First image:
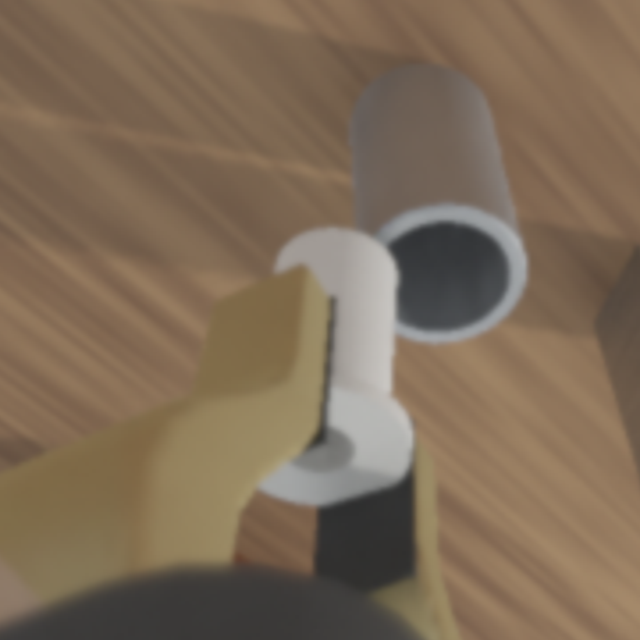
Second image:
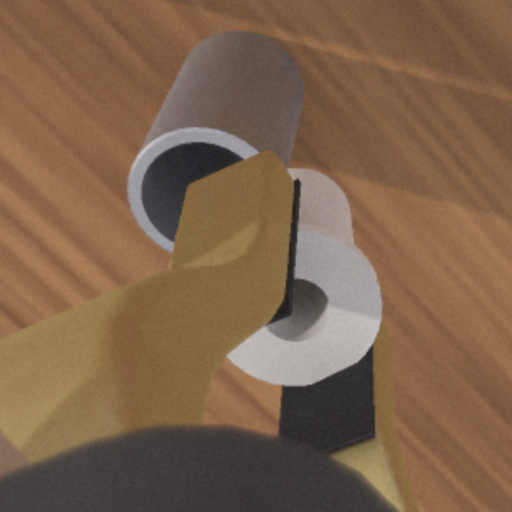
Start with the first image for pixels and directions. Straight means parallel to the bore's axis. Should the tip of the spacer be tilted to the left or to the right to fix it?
The tip should be tilted to the left.

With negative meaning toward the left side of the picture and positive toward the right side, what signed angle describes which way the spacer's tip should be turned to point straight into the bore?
-5.3°

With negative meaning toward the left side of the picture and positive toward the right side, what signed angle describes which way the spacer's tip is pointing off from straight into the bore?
+5.3°

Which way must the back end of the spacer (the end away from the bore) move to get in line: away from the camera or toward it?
Toward it

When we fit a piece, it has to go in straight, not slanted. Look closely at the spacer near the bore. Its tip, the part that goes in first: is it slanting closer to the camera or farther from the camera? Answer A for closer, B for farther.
A

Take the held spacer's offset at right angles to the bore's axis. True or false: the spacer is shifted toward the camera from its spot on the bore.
True

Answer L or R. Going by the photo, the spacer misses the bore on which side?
L

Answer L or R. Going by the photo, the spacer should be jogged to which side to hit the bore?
R
